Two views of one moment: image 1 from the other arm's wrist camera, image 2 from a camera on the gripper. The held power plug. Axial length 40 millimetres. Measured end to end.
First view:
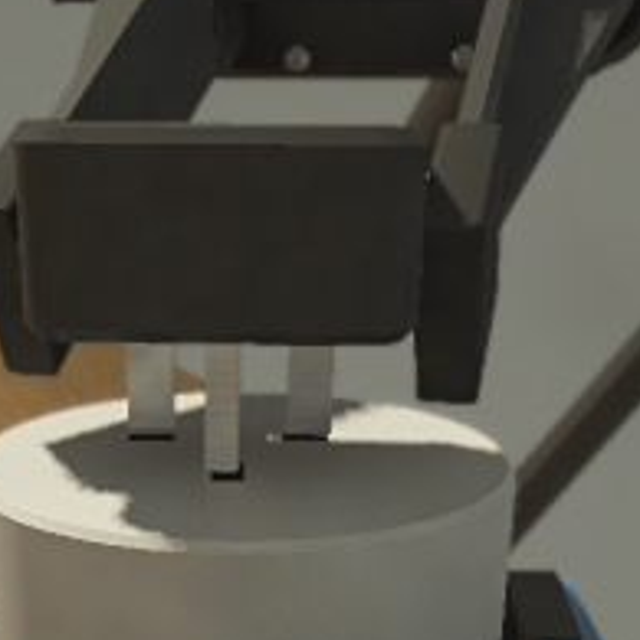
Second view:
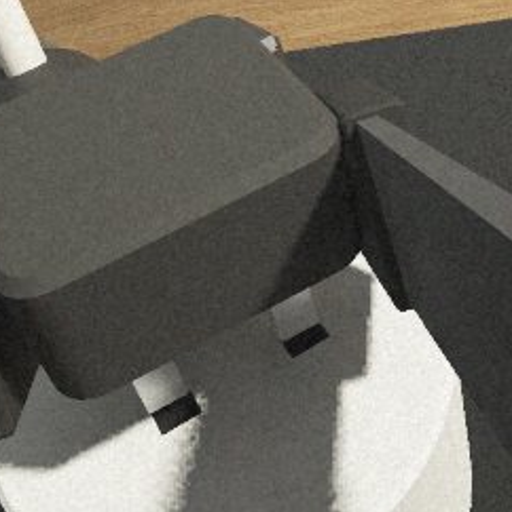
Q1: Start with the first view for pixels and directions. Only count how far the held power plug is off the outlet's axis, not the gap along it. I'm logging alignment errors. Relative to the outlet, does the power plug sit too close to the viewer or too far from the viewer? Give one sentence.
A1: It sits too close to the viewer.

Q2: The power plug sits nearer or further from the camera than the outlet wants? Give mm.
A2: Nearer, 2 mm.

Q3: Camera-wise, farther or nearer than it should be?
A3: Nearer
